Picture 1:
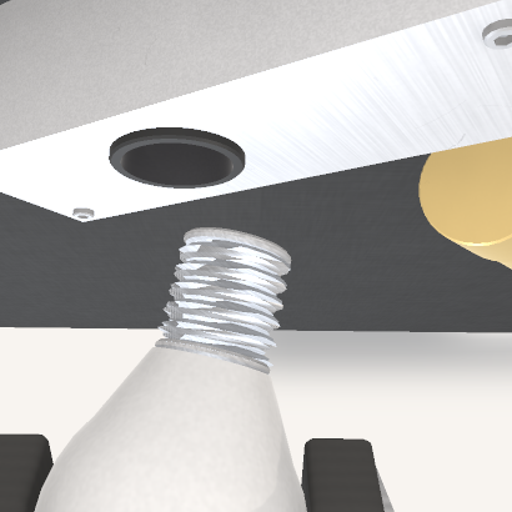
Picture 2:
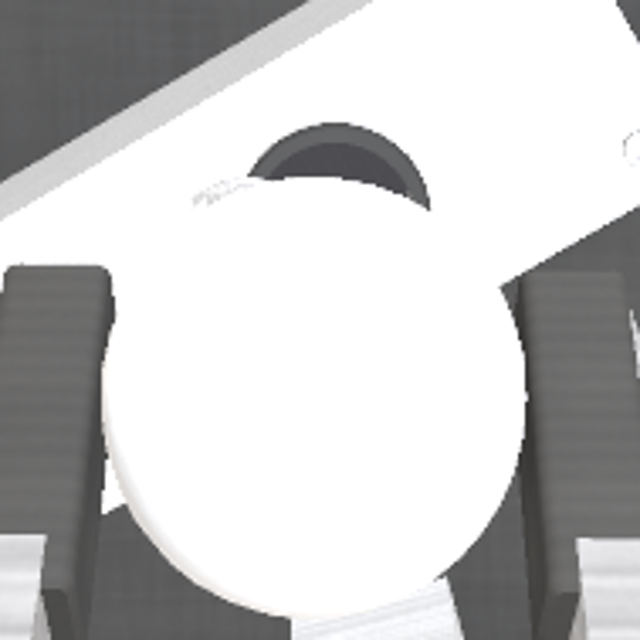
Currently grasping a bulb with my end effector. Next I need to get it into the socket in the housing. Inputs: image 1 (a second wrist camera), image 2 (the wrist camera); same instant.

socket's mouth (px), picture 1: (177, 165)
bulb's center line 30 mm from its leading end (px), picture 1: (187, 466)
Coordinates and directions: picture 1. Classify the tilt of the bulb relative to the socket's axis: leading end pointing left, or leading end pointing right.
right
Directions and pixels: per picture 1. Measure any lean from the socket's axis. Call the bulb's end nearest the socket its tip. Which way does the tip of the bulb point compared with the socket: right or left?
Right
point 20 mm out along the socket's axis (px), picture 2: (336, 277)
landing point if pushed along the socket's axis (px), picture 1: (239, 166)
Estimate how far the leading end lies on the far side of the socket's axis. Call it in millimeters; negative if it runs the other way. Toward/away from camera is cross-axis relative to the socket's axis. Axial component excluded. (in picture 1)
-0.6
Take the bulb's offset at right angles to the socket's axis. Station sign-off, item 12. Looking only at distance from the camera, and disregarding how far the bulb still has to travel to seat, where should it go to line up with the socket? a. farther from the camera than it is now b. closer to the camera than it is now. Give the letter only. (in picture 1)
a
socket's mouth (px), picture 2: (334, 222)
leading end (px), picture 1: (238, 245)
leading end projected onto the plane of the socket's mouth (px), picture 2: (245, 221)
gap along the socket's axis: 12.8 mm
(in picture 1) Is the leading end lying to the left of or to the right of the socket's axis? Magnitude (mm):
right, 9.8 mm
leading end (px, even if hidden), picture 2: (239, 255)
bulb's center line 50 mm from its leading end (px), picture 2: (348, 453)
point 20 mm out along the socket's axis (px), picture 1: (170, 293)
